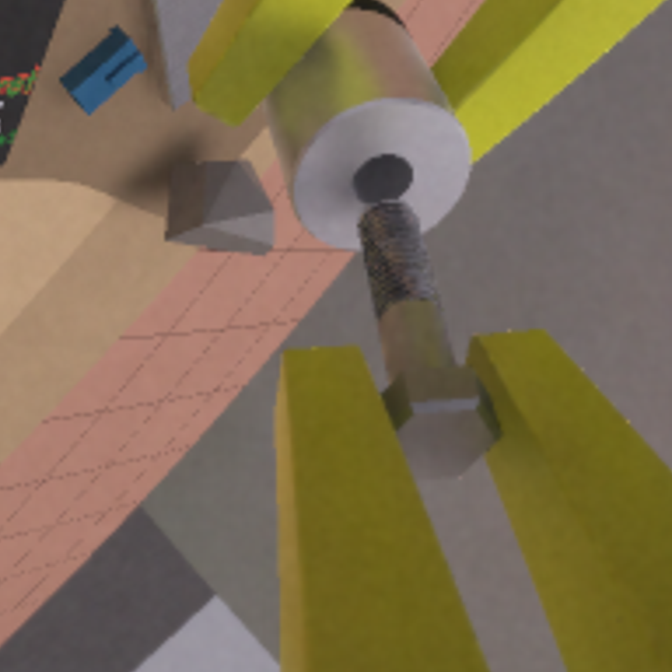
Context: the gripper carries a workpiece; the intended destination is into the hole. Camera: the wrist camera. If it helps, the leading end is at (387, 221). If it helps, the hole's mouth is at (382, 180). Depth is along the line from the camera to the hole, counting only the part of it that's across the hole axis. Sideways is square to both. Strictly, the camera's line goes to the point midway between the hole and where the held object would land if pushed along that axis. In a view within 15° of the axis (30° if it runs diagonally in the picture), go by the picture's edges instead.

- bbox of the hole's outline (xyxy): [352, 154, 413, 205]
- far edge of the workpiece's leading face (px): (395, 242)
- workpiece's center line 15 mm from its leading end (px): (411, 326)
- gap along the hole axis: 2.6 mm
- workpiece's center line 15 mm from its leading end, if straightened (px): (428, 327)
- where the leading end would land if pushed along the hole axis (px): (380, 205)

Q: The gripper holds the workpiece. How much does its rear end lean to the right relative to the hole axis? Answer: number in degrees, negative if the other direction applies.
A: -5

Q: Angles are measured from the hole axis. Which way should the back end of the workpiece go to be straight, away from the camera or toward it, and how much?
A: Away from the camera, 3 degrees.

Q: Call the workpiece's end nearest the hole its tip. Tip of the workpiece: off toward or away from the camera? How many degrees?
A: Away, 3°

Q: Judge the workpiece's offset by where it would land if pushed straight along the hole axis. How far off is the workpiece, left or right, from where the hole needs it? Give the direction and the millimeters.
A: 1.1 mm left

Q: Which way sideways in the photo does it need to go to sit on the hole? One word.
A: right

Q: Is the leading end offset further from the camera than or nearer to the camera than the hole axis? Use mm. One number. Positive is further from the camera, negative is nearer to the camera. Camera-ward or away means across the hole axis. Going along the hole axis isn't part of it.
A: 3.0

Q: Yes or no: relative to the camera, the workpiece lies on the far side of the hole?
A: Yes
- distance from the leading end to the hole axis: 3.2 mm
